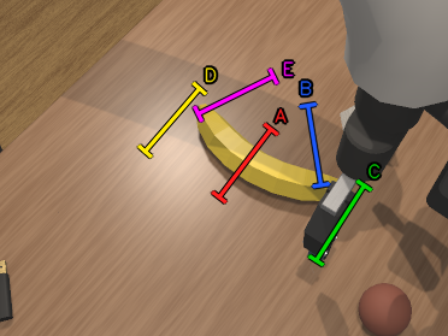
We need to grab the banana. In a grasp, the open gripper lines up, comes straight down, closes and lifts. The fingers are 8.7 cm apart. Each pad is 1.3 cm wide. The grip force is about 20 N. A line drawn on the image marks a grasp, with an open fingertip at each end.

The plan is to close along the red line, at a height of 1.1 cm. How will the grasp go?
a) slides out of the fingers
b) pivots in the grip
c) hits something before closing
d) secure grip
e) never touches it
d
